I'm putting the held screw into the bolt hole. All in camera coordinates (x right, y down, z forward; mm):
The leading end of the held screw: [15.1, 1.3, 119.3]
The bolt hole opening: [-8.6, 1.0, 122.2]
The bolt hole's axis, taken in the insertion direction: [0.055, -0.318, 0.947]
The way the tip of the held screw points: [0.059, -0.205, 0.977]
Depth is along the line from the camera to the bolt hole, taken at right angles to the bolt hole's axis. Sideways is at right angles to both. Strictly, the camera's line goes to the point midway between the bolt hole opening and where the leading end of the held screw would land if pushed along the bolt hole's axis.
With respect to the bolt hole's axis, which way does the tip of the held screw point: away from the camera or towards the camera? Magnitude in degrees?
Away, 7°
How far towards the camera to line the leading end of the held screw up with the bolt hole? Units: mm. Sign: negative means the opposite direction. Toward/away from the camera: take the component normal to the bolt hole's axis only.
-2.4
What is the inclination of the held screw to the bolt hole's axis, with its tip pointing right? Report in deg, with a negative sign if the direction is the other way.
1
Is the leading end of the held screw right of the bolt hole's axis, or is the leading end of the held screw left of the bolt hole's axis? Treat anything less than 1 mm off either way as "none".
Right
